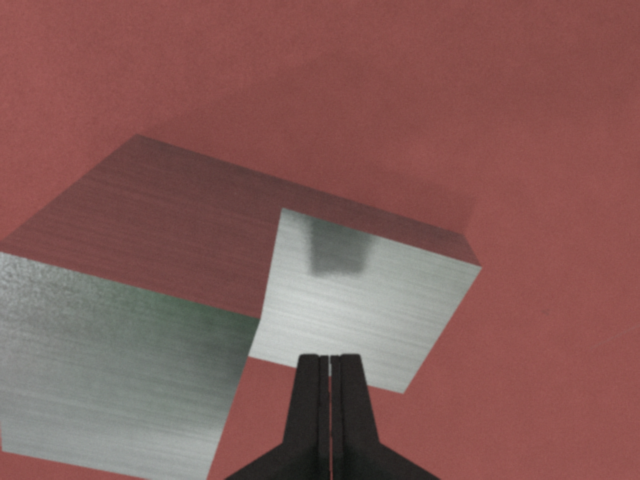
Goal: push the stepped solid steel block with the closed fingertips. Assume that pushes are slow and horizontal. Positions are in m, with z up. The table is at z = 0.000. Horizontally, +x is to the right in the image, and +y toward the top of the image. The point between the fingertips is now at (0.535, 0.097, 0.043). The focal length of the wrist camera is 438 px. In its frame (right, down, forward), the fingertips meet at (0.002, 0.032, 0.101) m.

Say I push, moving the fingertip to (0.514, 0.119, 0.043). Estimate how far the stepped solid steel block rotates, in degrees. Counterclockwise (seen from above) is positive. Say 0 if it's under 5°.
20

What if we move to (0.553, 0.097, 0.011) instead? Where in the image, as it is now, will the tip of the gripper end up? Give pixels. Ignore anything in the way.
(393, 294)

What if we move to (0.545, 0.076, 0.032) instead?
(366, 399)
